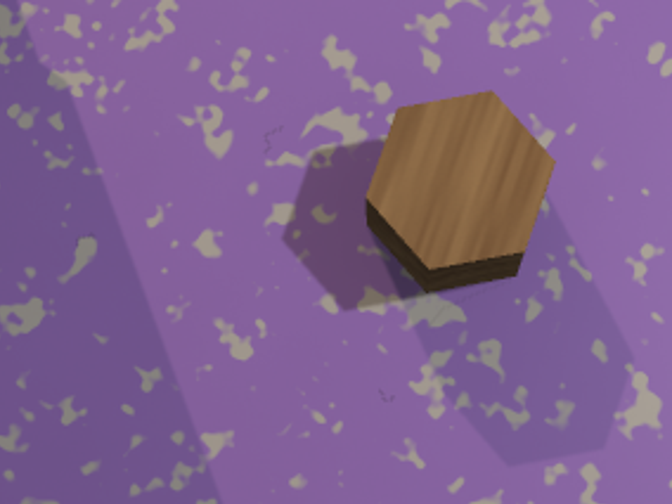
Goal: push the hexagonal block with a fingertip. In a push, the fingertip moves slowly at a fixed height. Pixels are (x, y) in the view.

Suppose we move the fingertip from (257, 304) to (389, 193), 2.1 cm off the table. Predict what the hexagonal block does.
It slides, and turns clockwise by about 25° (seen from above).
